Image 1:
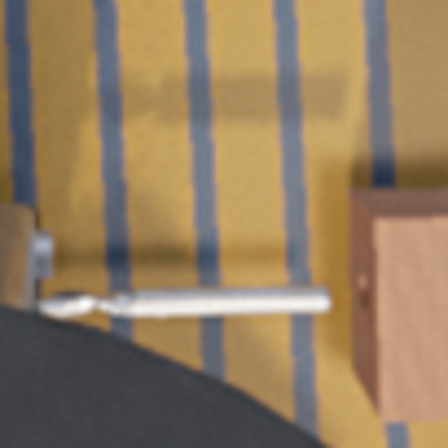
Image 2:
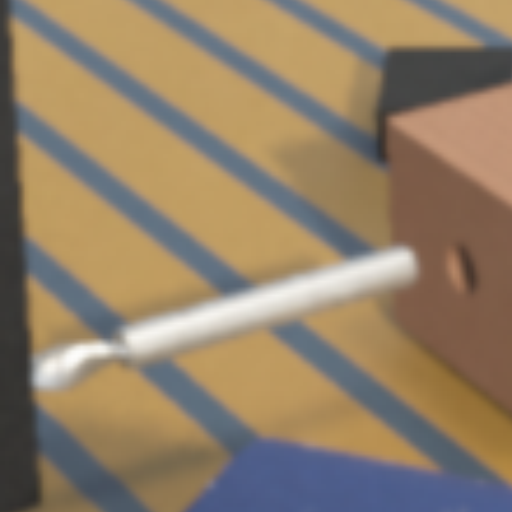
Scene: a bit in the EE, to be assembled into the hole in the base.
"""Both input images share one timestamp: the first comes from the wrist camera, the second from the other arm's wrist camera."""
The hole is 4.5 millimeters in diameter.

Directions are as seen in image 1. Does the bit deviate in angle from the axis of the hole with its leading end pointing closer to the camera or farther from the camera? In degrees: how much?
0 degrees
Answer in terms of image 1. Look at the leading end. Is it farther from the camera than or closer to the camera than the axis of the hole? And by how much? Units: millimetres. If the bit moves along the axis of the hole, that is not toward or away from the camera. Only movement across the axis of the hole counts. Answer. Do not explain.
Closer, 1.9 mm
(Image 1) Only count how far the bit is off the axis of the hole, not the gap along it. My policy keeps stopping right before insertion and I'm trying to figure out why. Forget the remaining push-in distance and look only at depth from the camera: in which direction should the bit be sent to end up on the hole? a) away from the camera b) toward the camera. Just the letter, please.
a
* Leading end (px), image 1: (328, 297)
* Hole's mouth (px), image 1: (364, 293)
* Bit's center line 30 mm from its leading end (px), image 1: (110, 302)
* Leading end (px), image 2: (409, 264)
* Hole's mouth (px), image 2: (462, 269)
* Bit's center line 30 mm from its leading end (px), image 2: (86, 361)
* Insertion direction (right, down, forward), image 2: [0.86, -0.26, 0.43]
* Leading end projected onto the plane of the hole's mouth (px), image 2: (462, 248)
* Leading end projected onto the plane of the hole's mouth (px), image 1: (366, 297)
